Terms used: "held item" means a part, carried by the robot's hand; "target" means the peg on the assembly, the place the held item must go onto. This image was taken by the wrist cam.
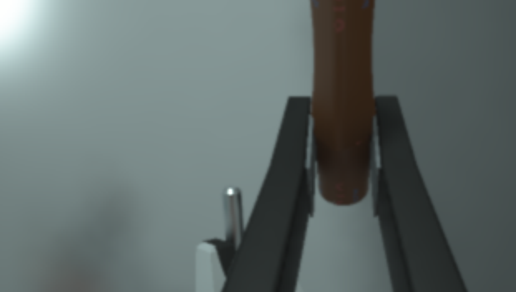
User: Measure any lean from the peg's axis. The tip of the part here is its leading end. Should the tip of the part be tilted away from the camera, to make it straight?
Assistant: No
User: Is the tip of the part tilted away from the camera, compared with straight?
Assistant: Yes
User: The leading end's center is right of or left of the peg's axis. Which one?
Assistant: Right
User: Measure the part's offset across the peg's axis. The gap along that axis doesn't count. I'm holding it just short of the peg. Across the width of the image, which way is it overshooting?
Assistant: To the right.
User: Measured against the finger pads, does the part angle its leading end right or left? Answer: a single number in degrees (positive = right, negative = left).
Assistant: 0
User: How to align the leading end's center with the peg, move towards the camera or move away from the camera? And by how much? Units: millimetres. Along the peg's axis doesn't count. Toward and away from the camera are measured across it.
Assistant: 16.9 mm away
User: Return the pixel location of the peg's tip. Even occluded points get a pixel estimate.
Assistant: [230, 187]
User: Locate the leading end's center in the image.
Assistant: [343, 187]
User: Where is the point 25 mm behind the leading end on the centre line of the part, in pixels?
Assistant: [343, 116]
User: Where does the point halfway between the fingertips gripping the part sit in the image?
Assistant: [342, 123]
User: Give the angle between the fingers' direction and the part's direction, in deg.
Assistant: 90
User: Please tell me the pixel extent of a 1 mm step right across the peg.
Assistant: 3.5
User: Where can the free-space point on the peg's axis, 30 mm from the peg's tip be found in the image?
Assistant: [224, 86]
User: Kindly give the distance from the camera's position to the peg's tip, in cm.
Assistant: 14.7 cm
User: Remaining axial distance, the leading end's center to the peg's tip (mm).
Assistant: 5.2 mm
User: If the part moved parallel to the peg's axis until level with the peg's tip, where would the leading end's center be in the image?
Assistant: [344, 205]
